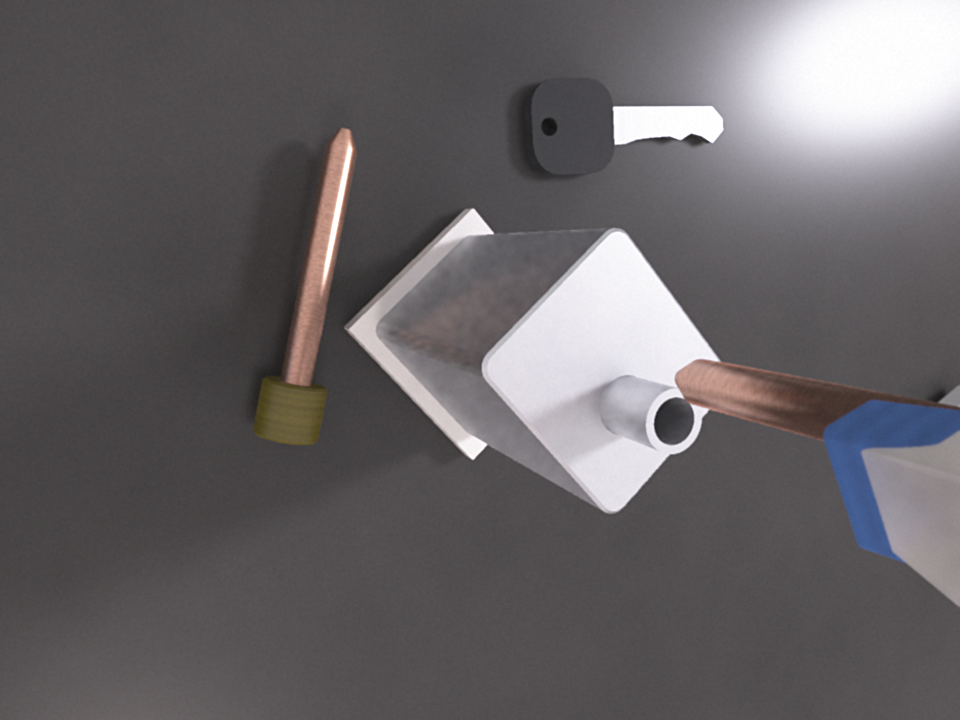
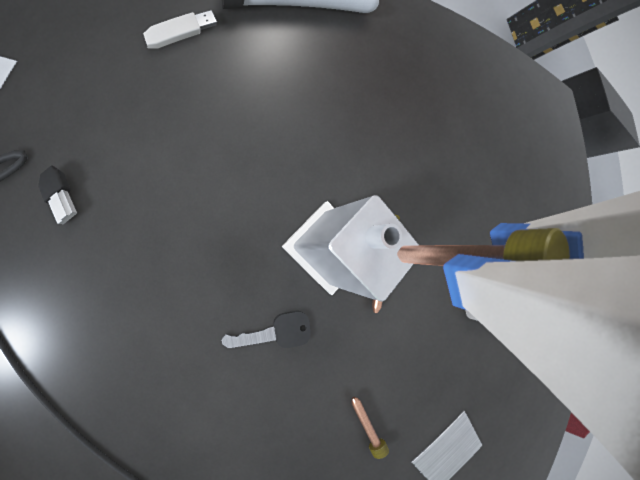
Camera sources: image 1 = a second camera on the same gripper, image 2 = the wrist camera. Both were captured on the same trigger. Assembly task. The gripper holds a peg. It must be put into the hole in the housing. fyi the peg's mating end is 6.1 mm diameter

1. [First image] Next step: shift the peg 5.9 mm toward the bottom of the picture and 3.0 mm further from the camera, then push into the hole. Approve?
Yes. It's already straight, so go ahead.
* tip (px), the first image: (681, 378)
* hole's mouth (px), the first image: (674, 421)
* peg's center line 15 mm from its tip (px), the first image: (762, 396)
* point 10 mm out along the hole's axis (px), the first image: (722, 437)
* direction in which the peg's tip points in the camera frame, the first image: [-0.39, -0.12, 0.91]
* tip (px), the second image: (399, 253)
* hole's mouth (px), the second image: (391, 236)
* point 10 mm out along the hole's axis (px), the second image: (407, 235)
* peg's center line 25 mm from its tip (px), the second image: (446, 255)
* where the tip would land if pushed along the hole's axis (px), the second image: (395, 253)
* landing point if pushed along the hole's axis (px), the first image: (668, 374)

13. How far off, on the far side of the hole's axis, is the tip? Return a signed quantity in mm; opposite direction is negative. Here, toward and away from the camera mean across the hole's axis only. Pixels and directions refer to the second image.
1.5
